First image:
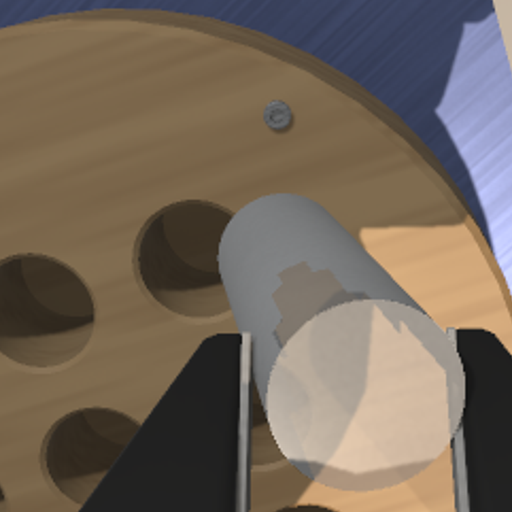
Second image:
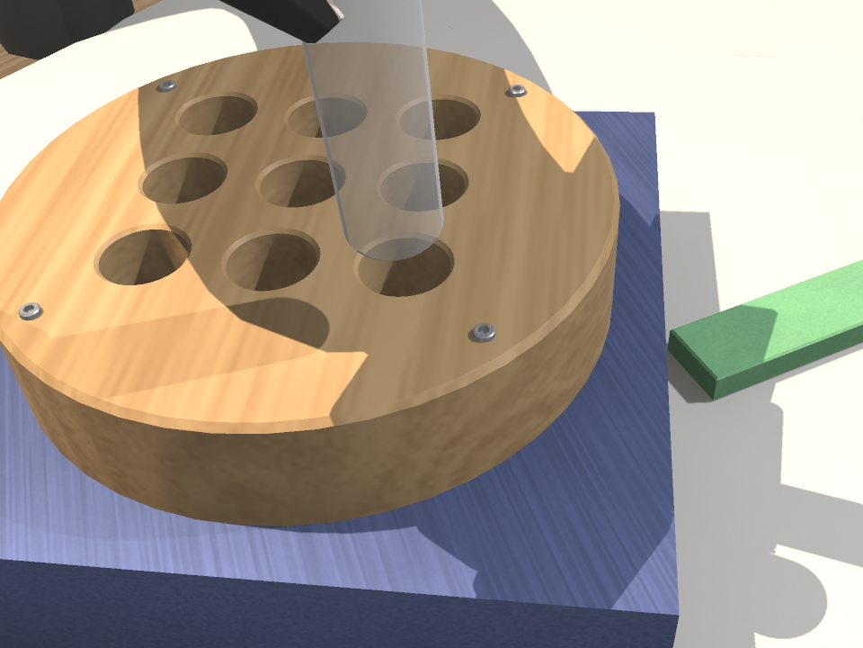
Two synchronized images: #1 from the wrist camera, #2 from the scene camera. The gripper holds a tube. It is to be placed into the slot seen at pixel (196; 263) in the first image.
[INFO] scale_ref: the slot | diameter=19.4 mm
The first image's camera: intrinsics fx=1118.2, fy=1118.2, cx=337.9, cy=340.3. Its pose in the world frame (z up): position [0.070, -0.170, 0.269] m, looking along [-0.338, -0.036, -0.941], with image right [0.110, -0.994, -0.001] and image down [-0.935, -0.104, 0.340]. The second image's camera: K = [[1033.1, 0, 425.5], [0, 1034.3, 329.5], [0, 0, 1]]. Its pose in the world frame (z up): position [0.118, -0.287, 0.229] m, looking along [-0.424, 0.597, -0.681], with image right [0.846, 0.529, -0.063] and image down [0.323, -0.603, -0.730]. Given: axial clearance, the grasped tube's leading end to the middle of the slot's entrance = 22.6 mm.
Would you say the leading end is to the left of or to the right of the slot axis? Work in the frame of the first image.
right
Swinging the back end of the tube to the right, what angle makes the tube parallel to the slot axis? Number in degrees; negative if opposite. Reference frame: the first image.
-8
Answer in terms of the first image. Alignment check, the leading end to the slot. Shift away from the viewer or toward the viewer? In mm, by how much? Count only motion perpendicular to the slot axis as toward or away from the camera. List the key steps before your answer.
The first image: leading end at (282, 256), slot at (196, 263)
The second image: leading end at (393, 225), slot at (403, 263)
Let g be the gap along the axis, d the offset away from the first image's camera, and s the offset to the right in the first image
s ≈ 11.9 mm
In the first image it looks -5.8 mm out along the axis: 0.3 g + 0.95 d - 0.1 s = -5.8
In the second image it looks 6.9 mm out along the axis: 0.78 g + 0.48 d - 0.41 s = 6.9
Solving: g = 22.5 mm, d = -11.9 mm
Answer: 11.9 mm away
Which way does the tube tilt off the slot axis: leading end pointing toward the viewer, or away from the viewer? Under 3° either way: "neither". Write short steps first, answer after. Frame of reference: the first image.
Leading end at (282, 256)
50 mm back along its center line: (344, 359)
If it were straight, that would be at (257, 390)
The difference has a component of 52.5 px toward the viewer
At about 9.33 px/mm, that's 52.5 / 9.33 = 5.6 mm
Its back end leans asin(5.6 / 50) = 6° that way, so its leading end points away from the viewer
Answer: away
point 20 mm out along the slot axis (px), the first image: (180, 300)
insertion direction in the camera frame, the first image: [0.00, -0.34, 0.94]
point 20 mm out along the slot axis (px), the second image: (395, 184)
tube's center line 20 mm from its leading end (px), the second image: (380, 144)
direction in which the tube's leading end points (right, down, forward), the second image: [0.08, 0.59, 0.80]
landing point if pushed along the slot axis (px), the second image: (403, 317)
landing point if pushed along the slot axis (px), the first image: (288, 218)
